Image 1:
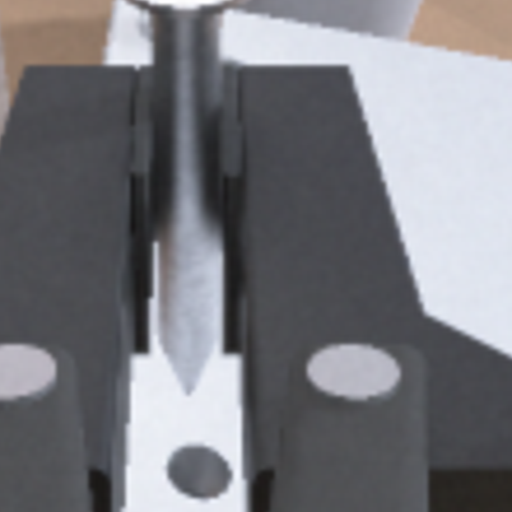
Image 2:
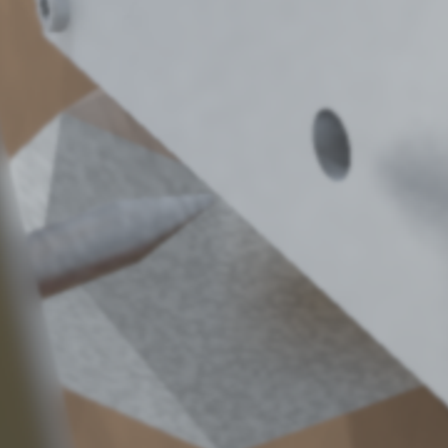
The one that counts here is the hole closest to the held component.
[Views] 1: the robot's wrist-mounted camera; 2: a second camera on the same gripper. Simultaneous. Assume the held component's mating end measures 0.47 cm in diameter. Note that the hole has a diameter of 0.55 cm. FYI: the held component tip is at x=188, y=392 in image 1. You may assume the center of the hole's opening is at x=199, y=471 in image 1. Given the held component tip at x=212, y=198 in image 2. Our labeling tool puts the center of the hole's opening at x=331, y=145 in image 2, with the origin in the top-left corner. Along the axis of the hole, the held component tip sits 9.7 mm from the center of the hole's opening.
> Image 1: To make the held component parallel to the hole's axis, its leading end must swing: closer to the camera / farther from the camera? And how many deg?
Closer, 5°
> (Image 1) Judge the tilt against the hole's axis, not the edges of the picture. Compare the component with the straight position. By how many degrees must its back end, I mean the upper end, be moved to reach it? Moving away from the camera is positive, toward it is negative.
+5°
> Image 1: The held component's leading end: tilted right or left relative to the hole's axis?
Right
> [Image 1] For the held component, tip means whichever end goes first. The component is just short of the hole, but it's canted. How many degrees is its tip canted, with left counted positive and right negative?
-10°
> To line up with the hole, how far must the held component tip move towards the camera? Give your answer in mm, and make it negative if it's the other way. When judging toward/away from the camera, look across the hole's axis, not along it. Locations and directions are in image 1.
-0.7
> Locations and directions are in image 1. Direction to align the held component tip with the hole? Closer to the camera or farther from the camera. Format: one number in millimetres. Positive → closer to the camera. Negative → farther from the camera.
-0.7
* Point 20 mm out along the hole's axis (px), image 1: x=248, y=306
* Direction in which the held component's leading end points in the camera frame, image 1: [0.00, 0.75, 0.66]
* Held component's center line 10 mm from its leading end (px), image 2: x=88, y=245
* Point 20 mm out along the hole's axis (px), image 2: x=76, y=184
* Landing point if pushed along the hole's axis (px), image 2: x=331, y=179
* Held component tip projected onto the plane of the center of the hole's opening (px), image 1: x=166, y=469
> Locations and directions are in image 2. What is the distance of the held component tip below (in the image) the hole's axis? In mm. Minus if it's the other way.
2.5
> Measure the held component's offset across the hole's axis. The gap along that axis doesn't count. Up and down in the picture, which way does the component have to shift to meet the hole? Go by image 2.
Up
